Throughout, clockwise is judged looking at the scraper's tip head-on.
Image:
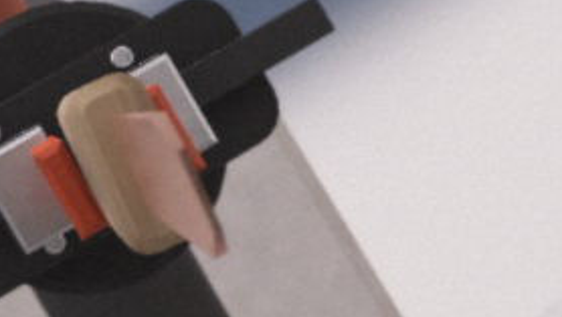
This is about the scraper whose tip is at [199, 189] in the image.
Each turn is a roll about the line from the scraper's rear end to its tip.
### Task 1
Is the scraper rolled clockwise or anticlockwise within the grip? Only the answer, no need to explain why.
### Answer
clockwise
